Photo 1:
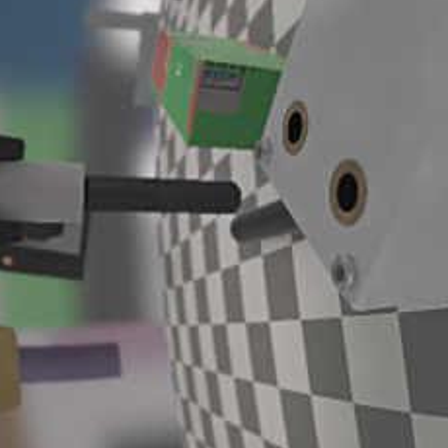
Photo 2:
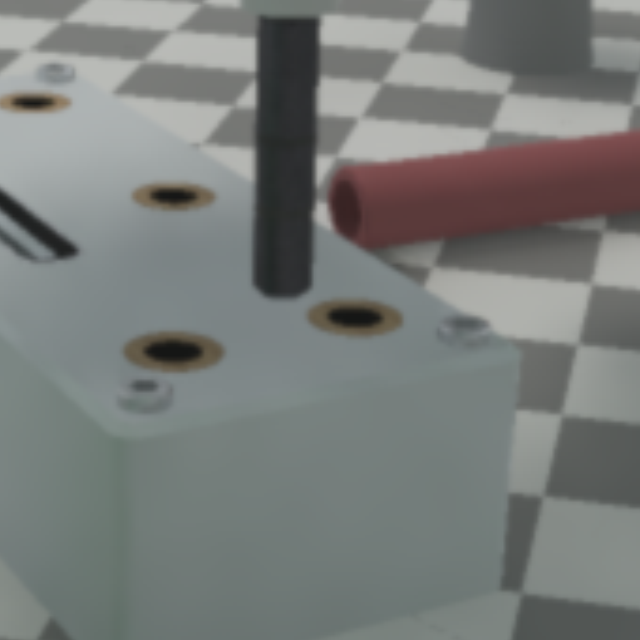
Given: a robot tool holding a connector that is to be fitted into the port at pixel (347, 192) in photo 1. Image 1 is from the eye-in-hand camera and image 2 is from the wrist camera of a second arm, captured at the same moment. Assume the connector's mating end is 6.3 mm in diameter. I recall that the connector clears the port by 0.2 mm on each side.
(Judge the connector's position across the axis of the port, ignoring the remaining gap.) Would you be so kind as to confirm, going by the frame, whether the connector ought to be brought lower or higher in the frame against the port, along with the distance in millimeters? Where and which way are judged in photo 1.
Higher, 1.4 mm
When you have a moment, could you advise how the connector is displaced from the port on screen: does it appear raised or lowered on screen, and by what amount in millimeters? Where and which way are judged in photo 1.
Lowered, 1.4 mm
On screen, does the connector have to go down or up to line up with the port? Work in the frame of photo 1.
Up
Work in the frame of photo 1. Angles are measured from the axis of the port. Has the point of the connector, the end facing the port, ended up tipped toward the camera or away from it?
Away from it
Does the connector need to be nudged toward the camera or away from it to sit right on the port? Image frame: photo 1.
Toward it
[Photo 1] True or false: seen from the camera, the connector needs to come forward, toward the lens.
True
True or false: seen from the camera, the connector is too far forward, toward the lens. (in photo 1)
False
